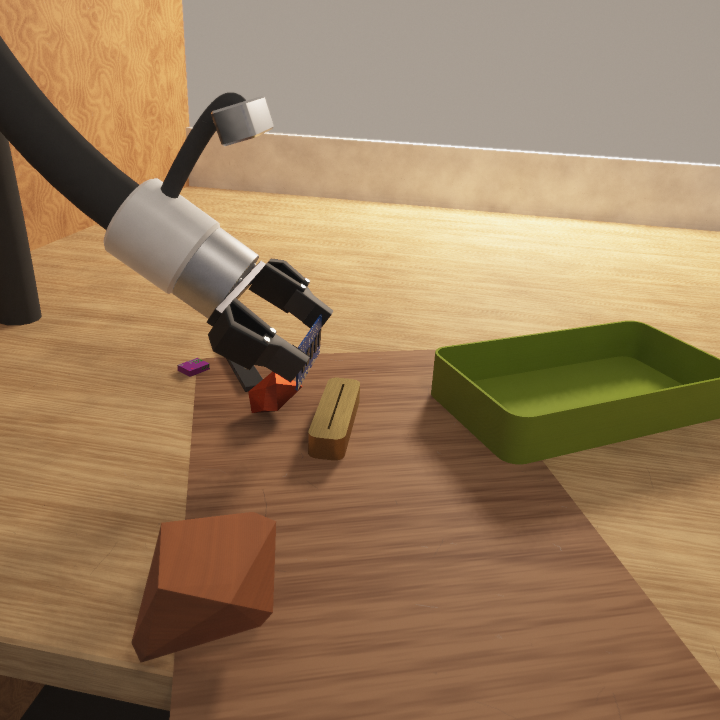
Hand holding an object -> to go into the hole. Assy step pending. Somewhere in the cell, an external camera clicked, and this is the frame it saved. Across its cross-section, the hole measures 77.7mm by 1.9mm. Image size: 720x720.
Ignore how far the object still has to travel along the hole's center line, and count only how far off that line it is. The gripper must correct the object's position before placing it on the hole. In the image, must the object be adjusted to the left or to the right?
To the right

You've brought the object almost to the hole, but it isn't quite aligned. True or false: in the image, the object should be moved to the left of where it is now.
False

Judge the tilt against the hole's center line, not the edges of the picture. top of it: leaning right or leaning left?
right

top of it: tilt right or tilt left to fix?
left

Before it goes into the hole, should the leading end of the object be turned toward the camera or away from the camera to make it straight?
away

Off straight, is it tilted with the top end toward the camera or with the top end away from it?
Top away

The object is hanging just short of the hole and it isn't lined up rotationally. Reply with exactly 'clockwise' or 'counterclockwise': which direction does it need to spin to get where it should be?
counterclockwise
